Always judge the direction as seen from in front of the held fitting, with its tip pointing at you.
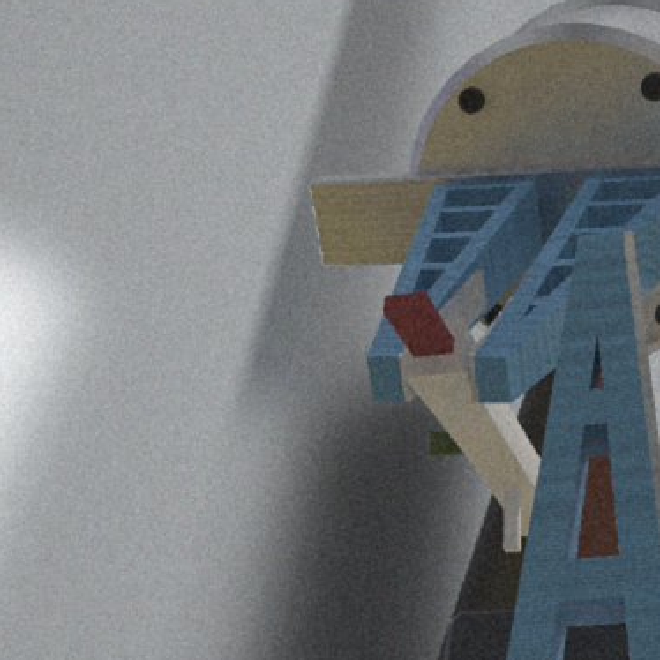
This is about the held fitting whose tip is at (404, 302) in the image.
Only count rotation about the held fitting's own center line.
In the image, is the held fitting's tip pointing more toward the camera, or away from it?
toward
